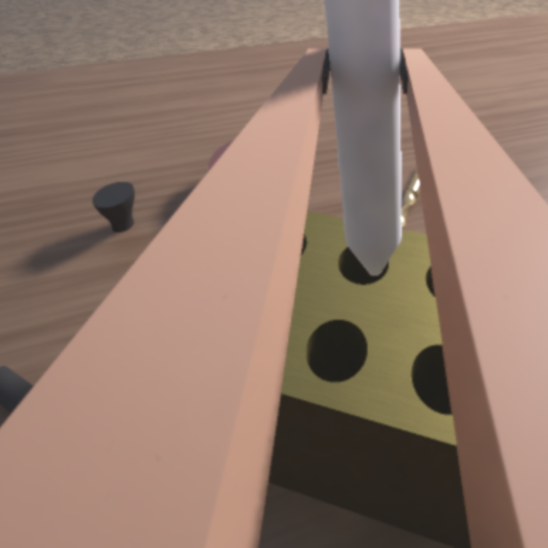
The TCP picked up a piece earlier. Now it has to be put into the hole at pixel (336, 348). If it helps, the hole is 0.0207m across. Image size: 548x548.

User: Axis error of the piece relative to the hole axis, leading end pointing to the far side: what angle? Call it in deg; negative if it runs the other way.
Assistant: 0

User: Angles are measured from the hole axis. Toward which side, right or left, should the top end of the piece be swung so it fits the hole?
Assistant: right

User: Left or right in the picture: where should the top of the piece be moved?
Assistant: Right

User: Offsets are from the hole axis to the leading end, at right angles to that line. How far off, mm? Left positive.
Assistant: -13 mm

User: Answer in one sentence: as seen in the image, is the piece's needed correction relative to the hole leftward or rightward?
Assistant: Its needed correction is leftward.

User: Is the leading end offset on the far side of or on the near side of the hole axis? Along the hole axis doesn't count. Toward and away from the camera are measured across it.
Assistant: Far side

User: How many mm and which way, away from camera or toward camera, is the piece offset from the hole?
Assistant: 7 mm away from the camera.
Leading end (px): (375, 269)
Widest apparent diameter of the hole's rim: 65 px
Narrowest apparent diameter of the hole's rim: 61 px
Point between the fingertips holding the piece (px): (364, 56)
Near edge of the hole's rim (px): (336, 382)
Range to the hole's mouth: 17.4 cm
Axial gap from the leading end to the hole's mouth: 28 mm
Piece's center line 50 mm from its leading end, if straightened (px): (376, 141)
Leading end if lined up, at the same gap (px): (334, 291)
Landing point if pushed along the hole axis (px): (374, 326)
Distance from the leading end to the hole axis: 15 mm
